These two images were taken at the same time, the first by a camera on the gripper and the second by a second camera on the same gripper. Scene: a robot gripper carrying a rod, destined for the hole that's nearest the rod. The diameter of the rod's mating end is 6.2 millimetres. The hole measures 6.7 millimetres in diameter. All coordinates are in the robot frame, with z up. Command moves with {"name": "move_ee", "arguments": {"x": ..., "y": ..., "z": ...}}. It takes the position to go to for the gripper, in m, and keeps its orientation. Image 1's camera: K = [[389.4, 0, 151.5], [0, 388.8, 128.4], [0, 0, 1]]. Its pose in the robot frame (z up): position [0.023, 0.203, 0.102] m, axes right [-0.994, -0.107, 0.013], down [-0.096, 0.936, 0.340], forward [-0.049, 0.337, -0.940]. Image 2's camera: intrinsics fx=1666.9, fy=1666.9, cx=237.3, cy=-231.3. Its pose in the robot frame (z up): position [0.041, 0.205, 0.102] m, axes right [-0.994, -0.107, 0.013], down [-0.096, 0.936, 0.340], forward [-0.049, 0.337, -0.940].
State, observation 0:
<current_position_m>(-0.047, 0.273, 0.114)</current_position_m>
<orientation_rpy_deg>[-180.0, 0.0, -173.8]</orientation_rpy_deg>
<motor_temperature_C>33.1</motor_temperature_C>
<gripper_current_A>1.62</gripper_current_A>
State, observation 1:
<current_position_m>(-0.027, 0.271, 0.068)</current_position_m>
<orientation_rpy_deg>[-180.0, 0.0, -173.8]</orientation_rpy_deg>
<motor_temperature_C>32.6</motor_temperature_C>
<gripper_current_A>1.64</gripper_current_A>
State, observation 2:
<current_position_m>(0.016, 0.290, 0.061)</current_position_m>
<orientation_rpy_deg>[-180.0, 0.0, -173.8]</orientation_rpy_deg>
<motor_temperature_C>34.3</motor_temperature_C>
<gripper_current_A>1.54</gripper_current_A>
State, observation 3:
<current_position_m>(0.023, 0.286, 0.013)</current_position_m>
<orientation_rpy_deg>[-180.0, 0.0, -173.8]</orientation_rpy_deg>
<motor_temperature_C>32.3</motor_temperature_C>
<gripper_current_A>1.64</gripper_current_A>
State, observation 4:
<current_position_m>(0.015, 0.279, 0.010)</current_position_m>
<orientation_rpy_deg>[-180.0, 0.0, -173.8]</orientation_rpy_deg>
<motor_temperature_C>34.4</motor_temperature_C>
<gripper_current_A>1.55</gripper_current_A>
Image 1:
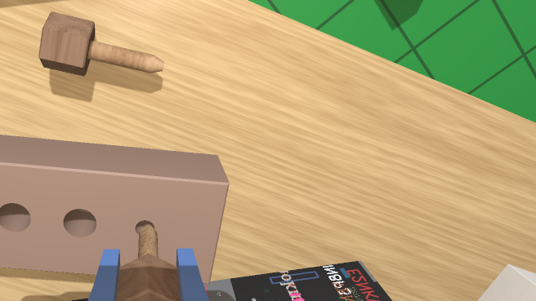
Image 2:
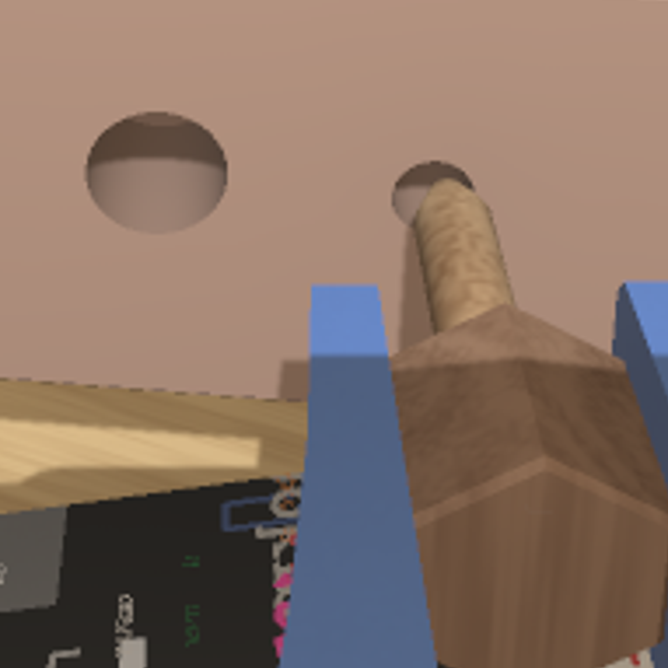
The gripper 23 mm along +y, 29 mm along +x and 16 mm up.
{"name": "move_ee", "arguments": {"x": 0.044, "y": 0.302, "z": 0.026}}
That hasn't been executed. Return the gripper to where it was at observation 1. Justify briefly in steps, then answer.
Now at (0.015, 0.279, 0.010)
Move by (-0.042, -0.008, 0.058)
x: 0.015 - 0.042 = -0.027
y: 0.279 - 0.008 = 0.271
z: 0.010 + 0.058 = 0.068
So: {"name": "move_ee", "arguments": {"x": -0.027, "y": 0.271, "z": 0.068}}
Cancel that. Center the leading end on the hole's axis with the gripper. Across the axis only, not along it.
{"name": "move_ee", "arguments": {"x": 0.016, "y": 0.279, "z": 0.010}}
